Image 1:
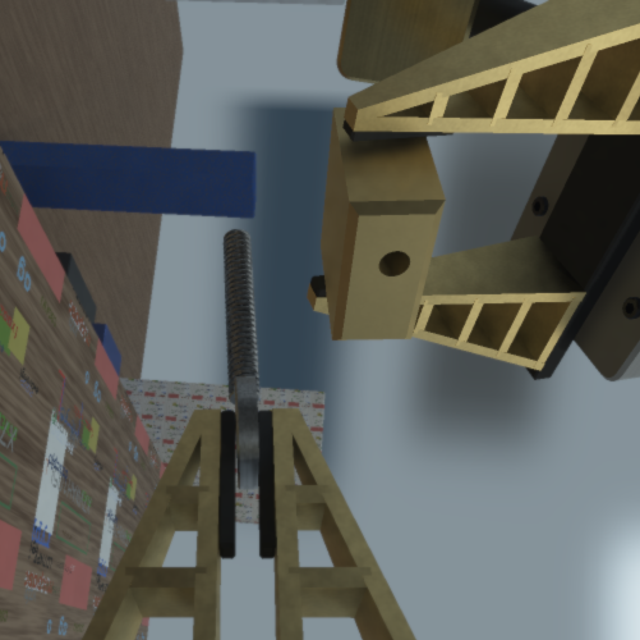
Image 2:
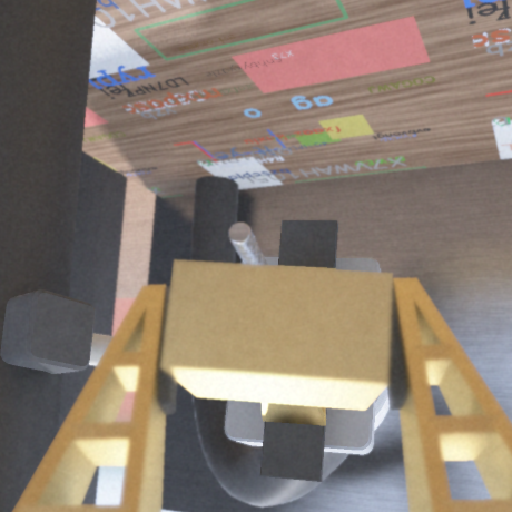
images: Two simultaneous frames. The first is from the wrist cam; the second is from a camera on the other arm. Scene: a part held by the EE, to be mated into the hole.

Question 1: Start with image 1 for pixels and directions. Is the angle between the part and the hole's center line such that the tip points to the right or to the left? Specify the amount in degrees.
0°
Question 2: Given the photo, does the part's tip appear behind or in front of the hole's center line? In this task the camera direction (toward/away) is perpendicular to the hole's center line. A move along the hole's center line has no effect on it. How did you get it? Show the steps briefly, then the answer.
Tip at (236, 238), hole at (394, 264)
Gap along the axis ≈ 1.6 mm
Pushed straight in, it lands at (236, 232)
Its miss has a component of 56.0 px toward the viewer
Scale that way ≈ 4.57 px/mm
Offset = 56.0 / 4.57 = 12.3 mm
=> in front
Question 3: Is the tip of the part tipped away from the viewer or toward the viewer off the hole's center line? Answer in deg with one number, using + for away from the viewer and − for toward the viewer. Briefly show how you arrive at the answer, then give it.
If it were straight, the part would be seen about 36° from end-on
It's seen about 44° from end-on
Its back end leans 44 - 36 = 8° away from the viewer, so its tip points toward the viewer
=> -8
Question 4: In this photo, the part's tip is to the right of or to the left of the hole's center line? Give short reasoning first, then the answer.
Tip at (236, 238), hole at (394, 264)
Gap along the axis ≈ 1.6 mm
Pushed straight in, it lands at (236, 232)
Its miss has a component of 153.1 px to the left
Scale that way ≈ 5.61 px/mm
Offset = 153.1 / 5.61 = 27.3 mm
=> left
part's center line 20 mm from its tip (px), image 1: (241, 327)
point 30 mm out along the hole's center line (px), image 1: (420, 383)
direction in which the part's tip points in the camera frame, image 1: [-0.02, -0.87, 0.49]
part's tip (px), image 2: (239, 232)
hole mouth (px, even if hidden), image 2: (261, 367)
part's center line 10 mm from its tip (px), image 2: (249, 250)
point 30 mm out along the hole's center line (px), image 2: (269, 389)
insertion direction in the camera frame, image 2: [-0.07, -0.23, -0.97]
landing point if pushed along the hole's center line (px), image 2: (238, 229)
